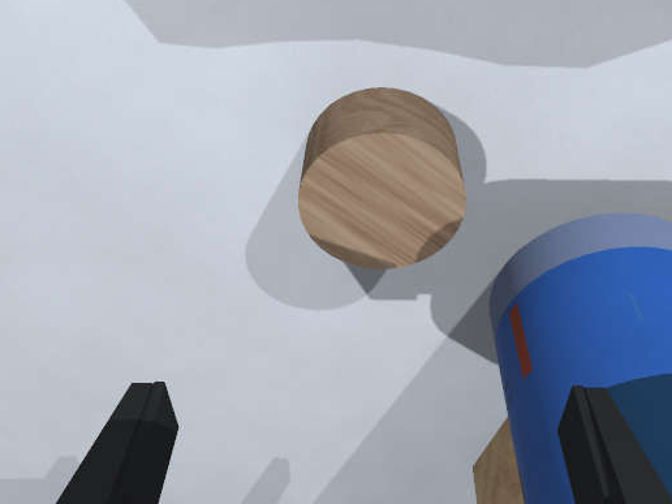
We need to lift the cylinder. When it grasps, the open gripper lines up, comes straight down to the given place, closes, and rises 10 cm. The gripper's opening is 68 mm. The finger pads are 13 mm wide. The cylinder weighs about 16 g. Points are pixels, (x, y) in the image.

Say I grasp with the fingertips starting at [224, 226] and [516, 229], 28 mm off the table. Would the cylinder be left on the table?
Yes
